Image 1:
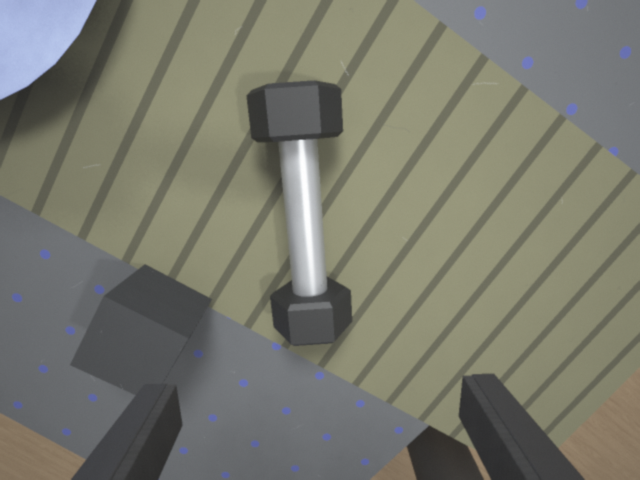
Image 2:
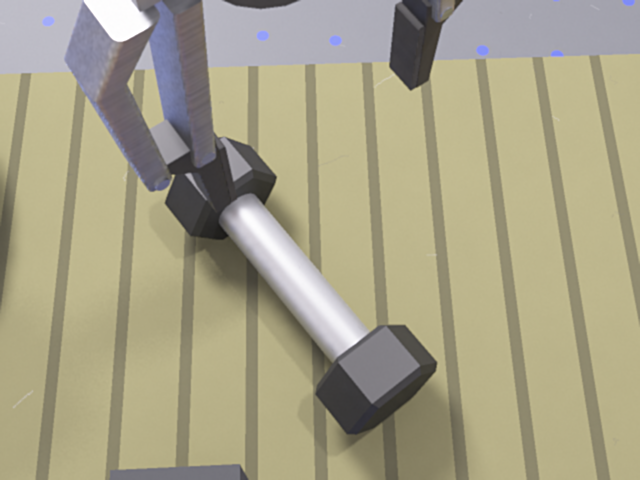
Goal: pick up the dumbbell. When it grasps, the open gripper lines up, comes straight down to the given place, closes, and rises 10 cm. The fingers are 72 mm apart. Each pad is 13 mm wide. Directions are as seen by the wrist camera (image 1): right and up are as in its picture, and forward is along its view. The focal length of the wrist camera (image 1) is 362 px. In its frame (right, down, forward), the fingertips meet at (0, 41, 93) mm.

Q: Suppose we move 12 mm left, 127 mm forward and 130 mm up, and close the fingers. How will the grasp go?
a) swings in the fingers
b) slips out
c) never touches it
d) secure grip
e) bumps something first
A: a

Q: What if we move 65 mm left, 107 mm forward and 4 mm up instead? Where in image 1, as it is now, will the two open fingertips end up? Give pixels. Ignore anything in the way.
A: (138, 308) and (268, 304)

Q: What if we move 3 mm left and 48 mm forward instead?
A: (219, 348) and (404, 343)

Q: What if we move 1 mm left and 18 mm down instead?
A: (175, 475) and (454, 466)

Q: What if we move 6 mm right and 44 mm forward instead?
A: (241, 351) and (431, 346)
